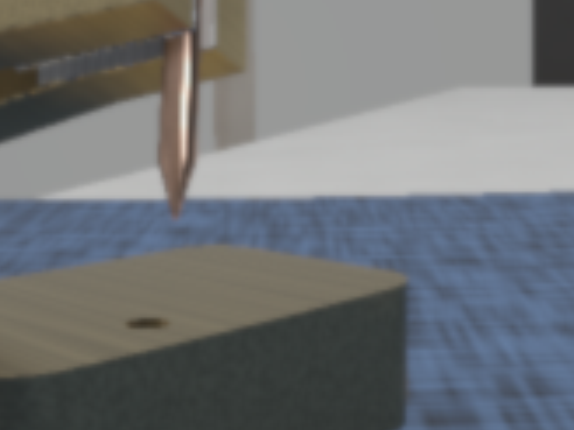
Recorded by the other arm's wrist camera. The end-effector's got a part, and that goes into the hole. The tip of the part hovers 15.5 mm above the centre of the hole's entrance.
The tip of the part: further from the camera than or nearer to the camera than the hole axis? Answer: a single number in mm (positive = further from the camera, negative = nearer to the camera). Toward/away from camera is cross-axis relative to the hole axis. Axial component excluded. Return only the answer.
-3
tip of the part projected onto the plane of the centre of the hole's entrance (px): (177,327)
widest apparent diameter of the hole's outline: 46 px
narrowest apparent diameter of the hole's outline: 11 px
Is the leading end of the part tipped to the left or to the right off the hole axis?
left
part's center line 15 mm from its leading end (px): (179,117)
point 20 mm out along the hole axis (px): (143,184)
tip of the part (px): (175,218)
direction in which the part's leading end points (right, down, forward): [-0.04, 0.92, -0.40]
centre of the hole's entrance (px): (147,323)
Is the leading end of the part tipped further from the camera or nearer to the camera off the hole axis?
nearer
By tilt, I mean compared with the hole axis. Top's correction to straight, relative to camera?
27° toward the camera.
